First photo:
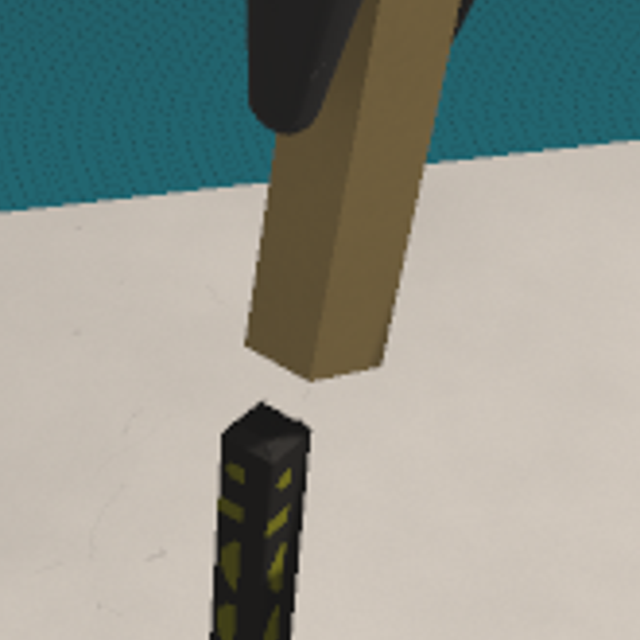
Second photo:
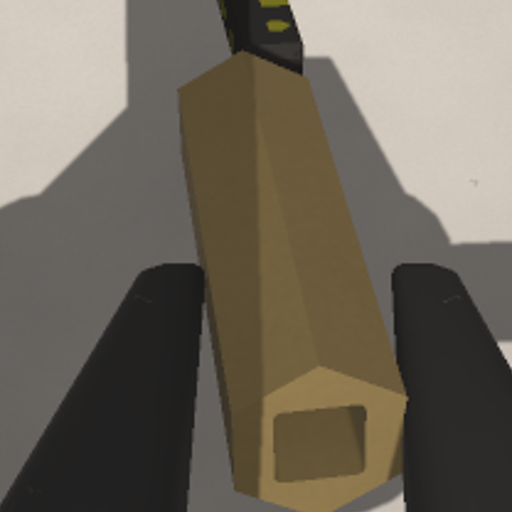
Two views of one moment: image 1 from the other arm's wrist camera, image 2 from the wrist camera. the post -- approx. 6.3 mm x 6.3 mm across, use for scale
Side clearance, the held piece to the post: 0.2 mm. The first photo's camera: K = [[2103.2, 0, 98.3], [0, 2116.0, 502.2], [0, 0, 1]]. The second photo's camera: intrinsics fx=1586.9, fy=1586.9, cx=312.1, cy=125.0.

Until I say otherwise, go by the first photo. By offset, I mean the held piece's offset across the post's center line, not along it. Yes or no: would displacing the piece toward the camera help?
Yes
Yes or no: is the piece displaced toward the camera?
No
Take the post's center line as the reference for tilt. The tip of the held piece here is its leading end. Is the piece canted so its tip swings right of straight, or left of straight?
Left
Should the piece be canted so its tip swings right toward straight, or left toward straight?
Right
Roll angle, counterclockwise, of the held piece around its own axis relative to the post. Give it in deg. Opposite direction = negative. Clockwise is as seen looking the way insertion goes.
+2
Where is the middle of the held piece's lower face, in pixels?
(315, 333)
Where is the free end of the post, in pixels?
(267, 422)
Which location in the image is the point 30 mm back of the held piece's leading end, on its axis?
(366, 54)
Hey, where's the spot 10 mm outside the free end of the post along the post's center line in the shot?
(273, 340)
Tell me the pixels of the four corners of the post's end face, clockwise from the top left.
(228, 424), (262, 396), (306, 420), (272, 449)
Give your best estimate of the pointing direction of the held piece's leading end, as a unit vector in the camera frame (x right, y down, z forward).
[-0.07, 0.71, 0.70]
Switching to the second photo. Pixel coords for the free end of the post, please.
(274, 76)
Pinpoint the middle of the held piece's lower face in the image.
(244, 114)
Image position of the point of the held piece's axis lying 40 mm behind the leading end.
(304, 379)
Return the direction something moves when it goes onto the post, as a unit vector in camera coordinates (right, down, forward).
[-0.18, -0.56, 0.81]
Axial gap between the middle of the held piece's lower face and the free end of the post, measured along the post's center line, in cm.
0.9 cm
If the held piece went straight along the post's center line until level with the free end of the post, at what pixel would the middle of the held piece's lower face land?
(231, 67)
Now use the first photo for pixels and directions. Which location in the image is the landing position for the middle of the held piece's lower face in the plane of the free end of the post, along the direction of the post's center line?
(308, 405)
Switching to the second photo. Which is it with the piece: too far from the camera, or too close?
Too close to the camera, 3 mm.
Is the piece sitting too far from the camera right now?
No
